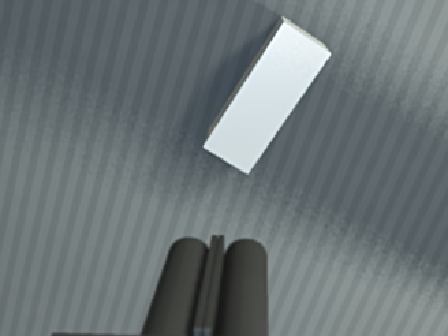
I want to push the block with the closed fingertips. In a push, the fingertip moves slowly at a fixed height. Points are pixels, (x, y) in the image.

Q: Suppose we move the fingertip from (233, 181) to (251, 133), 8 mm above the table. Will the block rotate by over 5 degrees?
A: No

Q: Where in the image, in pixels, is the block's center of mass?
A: (265, 93)

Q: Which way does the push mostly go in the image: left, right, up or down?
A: up
